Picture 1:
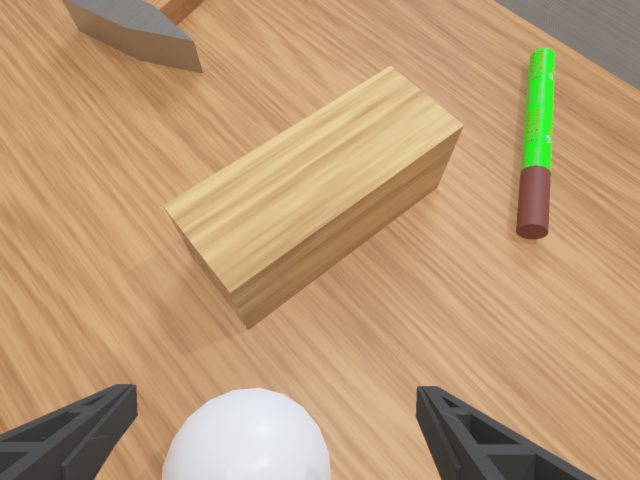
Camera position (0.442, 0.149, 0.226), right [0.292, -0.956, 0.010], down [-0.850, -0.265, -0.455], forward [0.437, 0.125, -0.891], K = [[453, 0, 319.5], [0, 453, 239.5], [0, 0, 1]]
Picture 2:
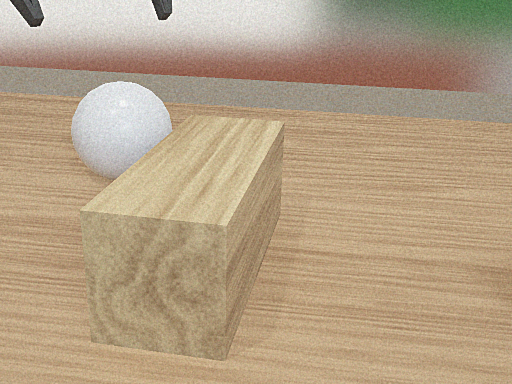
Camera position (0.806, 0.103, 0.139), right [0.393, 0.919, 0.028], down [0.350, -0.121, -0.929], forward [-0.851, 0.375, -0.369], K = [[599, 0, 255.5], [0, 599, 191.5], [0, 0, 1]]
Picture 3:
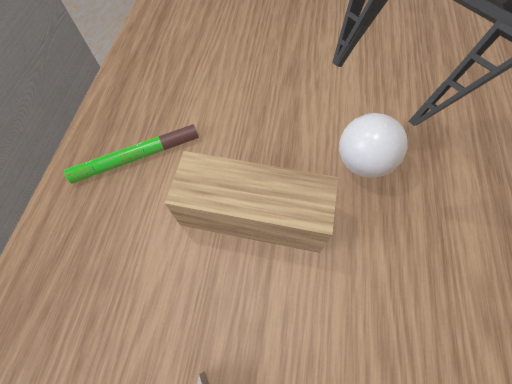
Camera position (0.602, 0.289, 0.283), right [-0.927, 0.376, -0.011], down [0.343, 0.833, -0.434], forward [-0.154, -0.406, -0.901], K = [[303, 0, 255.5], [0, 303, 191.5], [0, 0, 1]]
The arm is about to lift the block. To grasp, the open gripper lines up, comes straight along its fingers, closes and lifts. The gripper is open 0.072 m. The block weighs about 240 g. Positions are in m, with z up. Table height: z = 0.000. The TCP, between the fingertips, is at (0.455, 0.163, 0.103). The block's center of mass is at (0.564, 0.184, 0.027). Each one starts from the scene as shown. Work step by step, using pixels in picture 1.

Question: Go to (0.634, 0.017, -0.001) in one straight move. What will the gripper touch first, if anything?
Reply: Path of the gripper's tip: (277, 400) to (621, 197)
Height above the table: 0.103 m to -0.001 m
After 0.211 m, a finger hits the marker at (526, 220).
Answer: The marker

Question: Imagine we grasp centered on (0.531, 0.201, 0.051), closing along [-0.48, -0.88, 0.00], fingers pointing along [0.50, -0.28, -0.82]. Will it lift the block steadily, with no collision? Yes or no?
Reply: Open fingertips: (212, 170) and (318, 271)
Their height above the table: 0.051 m
Way in: clear.
The fingers overlap it by 0.008 m from their tips.
Width at the pads: 0.052 m
Once gripped, the pads press on it head-on.
Weight: about 240 g
Center of mass: (320, 195)
The pads can hold that.
Answer: Yes

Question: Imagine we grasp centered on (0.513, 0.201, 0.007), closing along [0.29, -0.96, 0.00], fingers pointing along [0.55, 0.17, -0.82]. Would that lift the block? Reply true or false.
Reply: Open fingertips: (189, 287) and (329, 288)
Their height above the table: 0.007 m
Way in: clear.
The fingers overlap it by 0.040 m from their tips.
They meet a corner or a slope.
That's too steep for friction to hold.
Answer: false

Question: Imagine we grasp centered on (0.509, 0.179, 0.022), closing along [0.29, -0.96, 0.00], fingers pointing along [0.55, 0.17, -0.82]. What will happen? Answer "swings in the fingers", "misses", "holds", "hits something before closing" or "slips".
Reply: Open fingertips: (219, 298) and (371, 299)
Their height above the table: 0.022 m
Way in: clear.
The fingers overlap it by 0.022 m from their tips.
They meet a corner or a slope.
That's too steep for friction to hold.
Answer: slips

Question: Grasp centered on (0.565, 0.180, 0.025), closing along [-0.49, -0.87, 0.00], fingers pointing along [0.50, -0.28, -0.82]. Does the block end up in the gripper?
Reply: Open fingertips: (281, 157) and (377, 243)
Their height above the table: 0.025 m
Way in: clear.
The fingers overlap it by 0.039 m from their tips.
Width at the pads: 0.053 m
Once gripped, the pads press on it head-on.
Weight: about 240 g
Center of mass: (320, 195)
The pads can hold that.
Answer: Yes
